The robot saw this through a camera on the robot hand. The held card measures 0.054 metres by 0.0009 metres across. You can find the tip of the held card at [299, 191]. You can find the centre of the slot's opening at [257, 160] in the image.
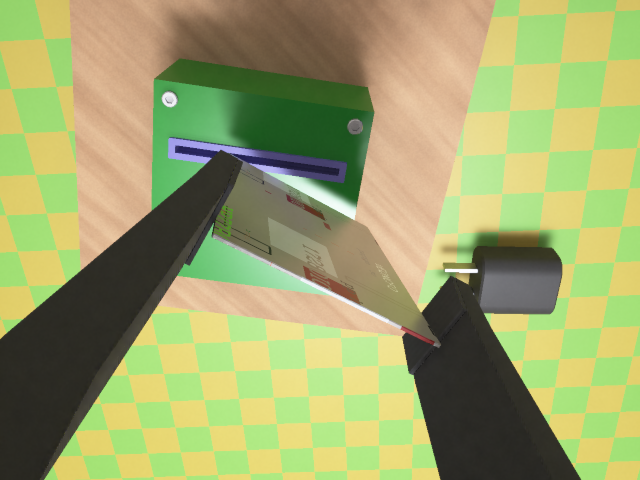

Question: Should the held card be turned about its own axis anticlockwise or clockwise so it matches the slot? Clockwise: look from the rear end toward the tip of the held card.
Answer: Anticlockwise

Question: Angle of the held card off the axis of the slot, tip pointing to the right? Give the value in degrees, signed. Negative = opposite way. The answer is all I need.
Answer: -5

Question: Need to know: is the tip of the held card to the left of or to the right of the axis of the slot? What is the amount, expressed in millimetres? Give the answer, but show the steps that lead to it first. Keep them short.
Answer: Tip at [299, 191], slot at [257, 160]
Gap along the axis ≈ 5.8 mm
Pushed straight in, it lands at [300, 185]
Its miss has a component of 46.5 px to the right
Scale that way ≈ 2.93 px/mm
Offset = 46.5 / 2.93 = 15.9 mm
Answer: 15.9 mm right

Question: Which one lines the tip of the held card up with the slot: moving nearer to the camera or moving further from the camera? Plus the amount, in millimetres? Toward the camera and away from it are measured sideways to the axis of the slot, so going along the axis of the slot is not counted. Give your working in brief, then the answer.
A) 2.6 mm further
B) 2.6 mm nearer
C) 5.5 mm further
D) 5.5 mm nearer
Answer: Tip at [299, 191], slot at [257, 160]
Gap along the axis ≈ 5.8 mm
Pushed straight in, it lands at [300, 185]
Its miss has a component of 15.1 px further from the camera
Scale that way ≈ 2.74 px/mm
Offset = 15.1 / 2.74 = 5.5 mm
Answer: D

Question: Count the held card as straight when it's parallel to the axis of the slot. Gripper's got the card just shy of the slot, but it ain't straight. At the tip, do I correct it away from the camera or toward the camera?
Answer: Toward

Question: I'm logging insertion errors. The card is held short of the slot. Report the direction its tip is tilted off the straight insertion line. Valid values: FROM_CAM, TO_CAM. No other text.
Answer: FROM_CAM
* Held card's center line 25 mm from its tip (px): [306, 212]
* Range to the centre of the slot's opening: 20.7 cm
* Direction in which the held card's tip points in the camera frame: [-0.13, -0.33, 0.94]
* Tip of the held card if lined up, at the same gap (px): [256, 166]
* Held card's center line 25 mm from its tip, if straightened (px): [295, 223]
